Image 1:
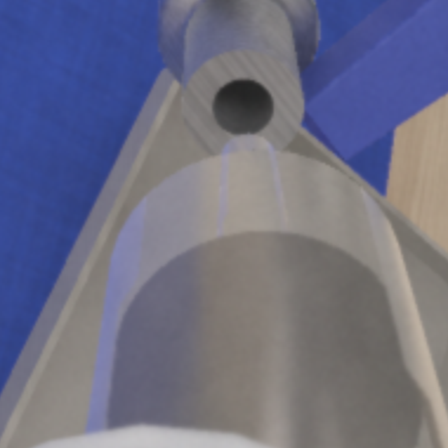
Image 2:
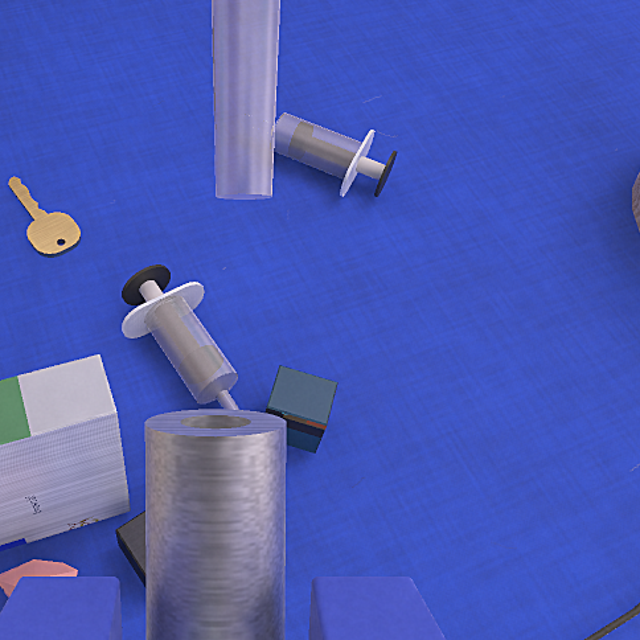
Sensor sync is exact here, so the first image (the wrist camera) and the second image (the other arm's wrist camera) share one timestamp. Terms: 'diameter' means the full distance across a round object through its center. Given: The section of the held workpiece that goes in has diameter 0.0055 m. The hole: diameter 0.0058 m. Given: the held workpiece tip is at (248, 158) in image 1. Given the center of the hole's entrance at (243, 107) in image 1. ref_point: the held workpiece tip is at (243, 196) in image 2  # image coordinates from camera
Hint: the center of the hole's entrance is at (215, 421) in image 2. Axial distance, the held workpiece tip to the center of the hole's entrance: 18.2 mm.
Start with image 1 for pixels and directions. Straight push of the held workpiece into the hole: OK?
No. Move the held workpiece 2.8 mm to the far side. Then push it straight in.
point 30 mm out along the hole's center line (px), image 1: (252, 257)
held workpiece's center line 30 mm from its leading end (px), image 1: (261, 354)
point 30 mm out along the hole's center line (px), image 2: (215, 49)
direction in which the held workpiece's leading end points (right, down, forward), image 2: [-0.01, 1.00, 0.07]
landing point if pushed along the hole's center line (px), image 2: (243, 425)
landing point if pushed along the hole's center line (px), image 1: (243, 80)
